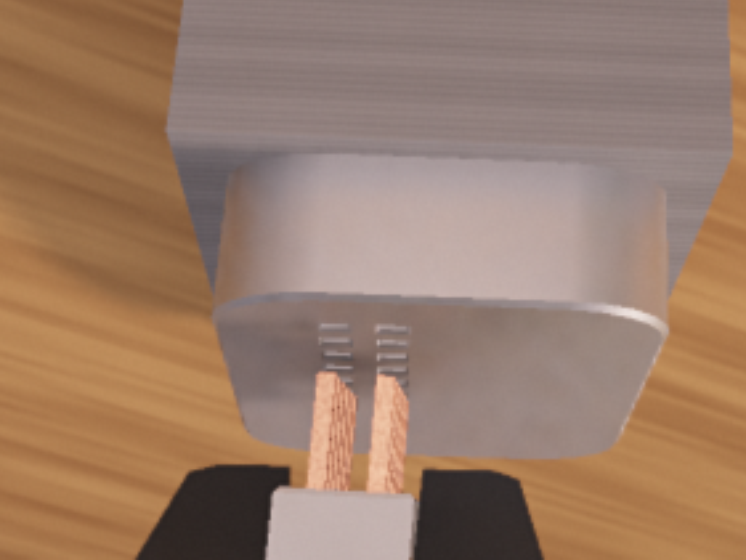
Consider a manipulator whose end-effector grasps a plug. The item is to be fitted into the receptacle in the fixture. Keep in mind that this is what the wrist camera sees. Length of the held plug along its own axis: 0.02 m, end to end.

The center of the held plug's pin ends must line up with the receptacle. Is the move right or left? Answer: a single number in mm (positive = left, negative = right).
0.2
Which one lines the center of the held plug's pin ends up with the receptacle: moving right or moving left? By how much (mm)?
left, 0.2 mm
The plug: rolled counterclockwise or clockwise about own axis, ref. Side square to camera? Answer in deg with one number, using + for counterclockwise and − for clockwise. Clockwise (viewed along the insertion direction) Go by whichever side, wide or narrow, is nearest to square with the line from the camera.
4
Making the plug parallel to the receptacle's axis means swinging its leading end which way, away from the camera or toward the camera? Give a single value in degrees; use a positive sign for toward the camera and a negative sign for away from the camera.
-8
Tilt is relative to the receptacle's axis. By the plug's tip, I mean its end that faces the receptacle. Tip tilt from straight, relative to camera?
8° toward the camera.
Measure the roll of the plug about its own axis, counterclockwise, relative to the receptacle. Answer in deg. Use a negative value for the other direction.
2
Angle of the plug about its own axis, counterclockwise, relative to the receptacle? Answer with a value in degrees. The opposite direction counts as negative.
2
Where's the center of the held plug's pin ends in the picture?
(366, 388)
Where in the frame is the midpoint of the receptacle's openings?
(365, 363)
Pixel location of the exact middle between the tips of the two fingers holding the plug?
(356, 510)
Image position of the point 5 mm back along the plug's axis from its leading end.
(359, 474)
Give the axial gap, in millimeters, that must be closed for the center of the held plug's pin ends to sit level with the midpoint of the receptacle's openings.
1.5 mm
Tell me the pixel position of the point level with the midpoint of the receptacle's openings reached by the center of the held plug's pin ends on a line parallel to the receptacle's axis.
(368, 363)
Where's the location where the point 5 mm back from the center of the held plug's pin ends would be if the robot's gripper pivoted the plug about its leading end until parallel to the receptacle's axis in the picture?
(360, 473)
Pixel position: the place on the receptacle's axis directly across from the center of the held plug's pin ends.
(363, 388)
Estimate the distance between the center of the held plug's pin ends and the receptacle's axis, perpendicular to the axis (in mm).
0.2 mm
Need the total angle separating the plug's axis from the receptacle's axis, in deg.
8°
